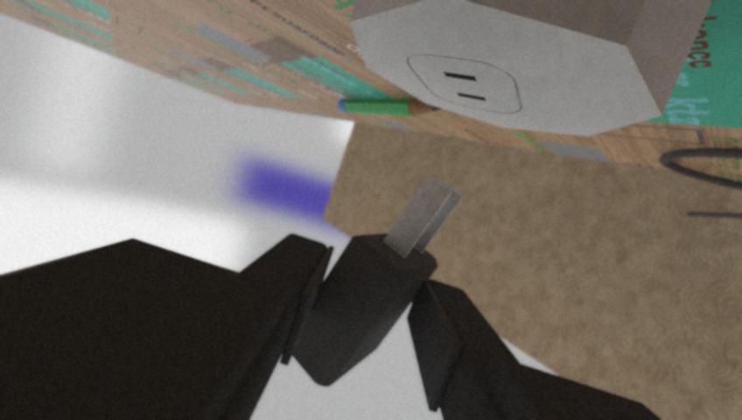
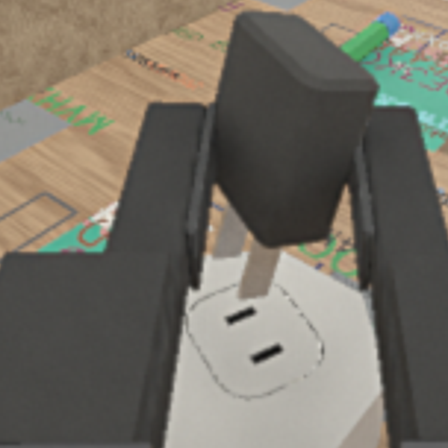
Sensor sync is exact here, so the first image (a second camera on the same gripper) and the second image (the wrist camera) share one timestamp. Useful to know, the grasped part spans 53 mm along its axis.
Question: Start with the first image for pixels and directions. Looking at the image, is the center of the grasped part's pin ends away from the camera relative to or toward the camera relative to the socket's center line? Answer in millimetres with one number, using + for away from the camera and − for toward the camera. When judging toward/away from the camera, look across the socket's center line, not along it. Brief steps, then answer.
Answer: The first image: tip at (446, 186), socket at (466, 87)
The second image: tip at (238, 276), socket at (253, 334)
Let g be the gap along the axis, d the offset away from the first image's camera, and s the offset to the right in the first image
s ≈ 3.8 mm
In the first image it looks 21.8 mm out along the axis: 0.95 g + 0.3 d - 0.01 s = 21.8
In the second image it looks 11.5 mm out along the axis: 0.64 g + 0.76 d - 0.12 s = 11.5
Solving: g = 24.5 mm, d = -4.9 mm
Answer: -4.9
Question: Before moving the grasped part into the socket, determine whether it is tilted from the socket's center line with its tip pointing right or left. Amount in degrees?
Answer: Right, 15 degrees
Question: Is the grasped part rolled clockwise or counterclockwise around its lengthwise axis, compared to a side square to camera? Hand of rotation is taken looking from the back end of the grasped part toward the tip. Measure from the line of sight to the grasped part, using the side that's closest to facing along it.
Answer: Counterclockwise
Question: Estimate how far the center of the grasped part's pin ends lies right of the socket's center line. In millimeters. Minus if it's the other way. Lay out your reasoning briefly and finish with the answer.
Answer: Tip at (446, 186), socket at (466, 87)
Gap along the axis ≈ 24.6 mm
Pushed straight in, it lands at (484, 84)
Its miss has a component of 16.3 px right
Scale that way ≈ 4.28 px/mm
Offset = 16.3 / 4.28 = 3.8 mm
Answer: 3.8
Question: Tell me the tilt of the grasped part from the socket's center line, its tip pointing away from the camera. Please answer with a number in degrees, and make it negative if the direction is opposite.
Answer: -5
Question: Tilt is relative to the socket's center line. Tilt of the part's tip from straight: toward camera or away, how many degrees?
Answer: Toward, 5°
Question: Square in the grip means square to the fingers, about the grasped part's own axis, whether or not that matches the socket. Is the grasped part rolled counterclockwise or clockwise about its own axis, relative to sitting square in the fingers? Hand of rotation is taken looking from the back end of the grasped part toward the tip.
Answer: Counterclockwise
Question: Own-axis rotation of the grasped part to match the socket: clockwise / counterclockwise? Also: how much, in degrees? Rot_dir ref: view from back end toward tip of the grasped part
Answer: Counterclockwise, 2 degrees
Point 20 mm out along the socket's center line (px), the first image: (437, 164)
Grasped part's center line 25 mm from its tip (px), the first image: (389, 268)
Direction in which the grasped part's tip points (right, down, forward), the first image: [0.53, -0.81, -0.23]
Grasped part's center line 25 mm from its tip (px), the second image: (267, 174)
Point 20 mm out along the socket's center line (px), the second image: (252, 272)
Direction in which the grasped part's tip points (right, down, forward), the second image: [-0.27, 0.87, 0.41]
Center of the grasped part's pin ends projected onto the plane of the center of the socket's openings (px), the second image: (240, 354)
